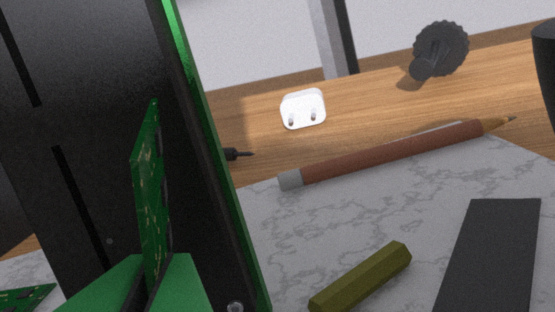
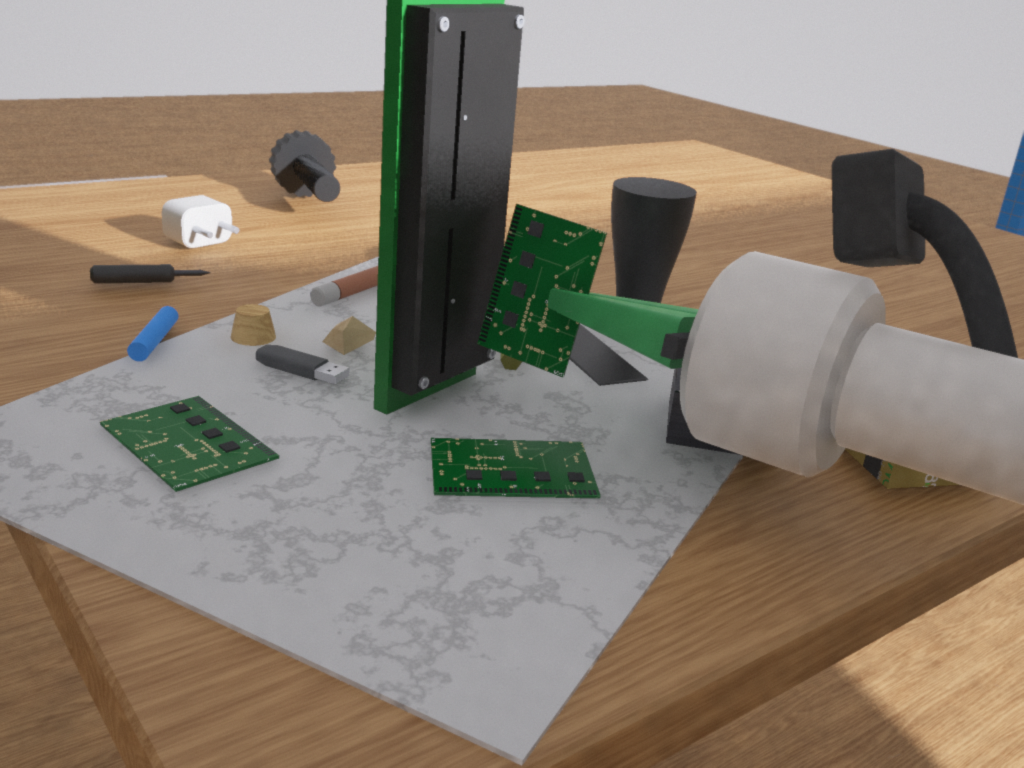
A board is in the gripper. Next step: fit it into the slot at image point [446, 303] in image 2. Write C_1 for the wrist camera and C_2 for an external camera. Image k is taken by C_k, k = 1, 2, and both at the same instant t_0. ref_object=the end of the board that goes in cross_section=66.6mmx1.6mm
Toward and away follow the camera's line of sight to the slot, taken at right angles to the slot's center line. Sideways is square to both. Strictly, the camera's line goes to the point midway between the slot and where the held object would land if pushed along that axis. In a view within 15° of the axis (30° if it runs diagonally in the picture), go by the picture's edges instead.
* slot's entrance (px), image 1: [97, 243]
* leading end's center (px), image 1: [166, 206]
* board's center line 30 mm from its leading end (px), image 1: [158, 263]
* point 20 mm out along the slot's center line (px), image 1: [72, 278]
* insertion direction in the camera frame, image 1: [-0.01, -0.32, 0.95]
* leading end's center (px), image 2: [496, 274]
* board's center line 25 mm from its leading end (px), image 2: [544, 292]
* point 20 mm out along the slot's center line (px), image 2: [482, 315]
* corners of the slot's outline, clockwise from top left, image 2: [448, 229], [453, 227], [444, 372], [440, 374]
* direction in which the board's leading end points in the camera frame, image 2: [-0.86, -0.35, 0.38]
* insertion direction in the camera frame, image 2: [-0.80, -0.31, 0.51]
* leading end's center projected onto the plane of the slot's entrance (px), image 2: [486, 271]
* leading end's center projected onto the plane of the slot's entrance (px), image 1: [170, 198]
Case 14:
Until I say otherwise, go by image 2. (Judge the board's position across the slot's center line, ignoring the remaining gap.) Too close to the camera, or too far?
Too far.
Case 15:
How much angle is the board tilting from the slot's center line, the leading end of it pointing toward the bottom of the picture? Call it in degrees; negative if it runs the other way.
-1
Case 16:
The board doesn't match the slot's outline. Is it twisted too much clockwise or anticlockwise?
clockwise
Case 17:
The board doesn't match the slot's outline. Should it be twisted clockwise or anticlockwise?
anticlockwise
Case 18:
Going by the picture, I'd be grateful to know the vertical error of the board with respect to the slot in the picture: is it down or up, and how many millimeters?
Up, 19.2 mm
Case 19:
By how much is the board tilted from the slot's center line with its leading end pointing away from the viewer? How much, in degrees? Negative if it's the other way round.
-8
